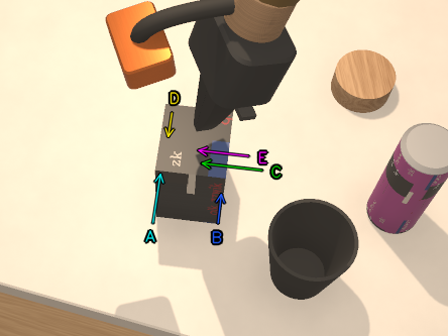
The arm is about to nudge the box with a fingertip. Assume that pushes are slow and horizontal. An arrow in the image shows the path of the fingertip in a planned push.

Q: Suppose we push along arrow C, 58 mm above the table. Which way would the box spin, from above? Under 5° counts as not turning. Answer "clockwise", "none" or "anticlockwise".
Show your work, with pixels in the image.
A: The push goes from [262, 170] to [202, 163].
In the image, it goes mostly left.
The center of mass is at [193, 166]. Projected to the push's height, it's at [193, 161].
The push's line passes through the center of mass.
Pushing left, through the center of mass, slides it with almost no turn.
Answer: none
